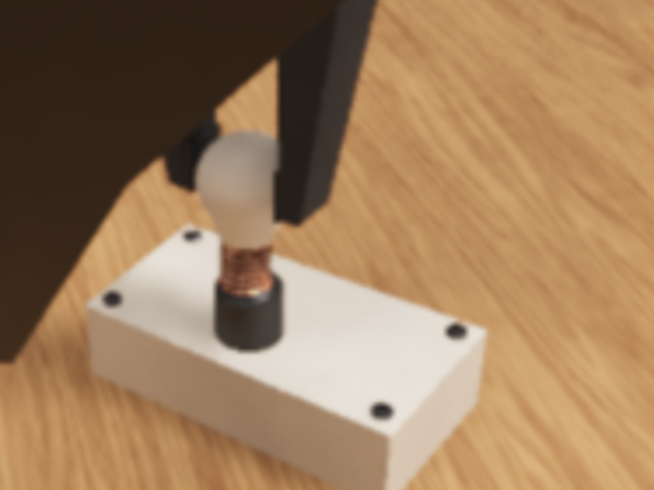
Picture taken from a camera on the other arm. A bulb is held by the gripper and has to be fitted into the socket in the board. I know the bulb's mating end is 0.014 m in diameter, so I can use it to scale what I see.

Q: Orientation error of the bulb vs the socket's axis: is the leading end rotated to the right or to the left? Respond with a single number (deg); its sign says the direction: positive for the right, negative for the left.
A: -1
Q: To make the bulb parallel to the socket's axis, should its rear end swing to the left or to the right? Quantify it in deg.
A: Left, 1°
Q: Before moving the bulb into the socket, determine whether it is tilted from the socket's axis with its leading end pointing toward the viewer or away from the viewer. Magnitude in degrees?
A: Toward, 4°
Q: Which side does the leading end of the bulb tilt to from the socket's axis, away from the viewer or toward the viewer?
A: Toward
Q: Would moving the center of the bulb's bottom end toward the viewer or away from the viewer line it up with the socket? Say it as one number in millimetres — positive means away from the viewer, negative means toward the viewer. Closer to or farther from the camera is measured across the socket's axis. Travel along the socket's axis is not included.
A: -0.8
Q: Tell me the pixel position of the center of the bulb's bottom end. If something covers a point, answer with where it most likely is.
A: (244, 282)
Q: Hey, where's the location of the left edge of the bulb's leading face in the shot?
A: (218, 282)
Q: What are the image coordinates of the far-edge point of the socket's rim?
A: (248, 269)
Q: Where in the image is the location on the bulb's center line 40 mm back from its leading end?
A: (247, 141)
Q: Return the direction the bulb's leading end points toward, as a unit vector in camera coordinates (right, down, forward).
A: [0.08, 0.84, 0.54]
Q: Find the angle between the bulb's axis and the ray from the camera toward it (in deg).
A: 59°
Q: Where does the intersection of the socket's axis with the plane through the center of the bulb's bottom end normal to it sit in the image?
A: (248, 284)
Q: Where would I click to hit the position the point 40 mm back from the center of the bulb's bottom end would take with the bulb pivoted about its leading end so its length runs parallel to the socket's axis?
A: (243, 147)
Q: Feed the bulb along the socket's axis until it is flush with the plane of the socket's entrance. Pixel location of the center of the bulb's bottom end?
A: (244, 284)
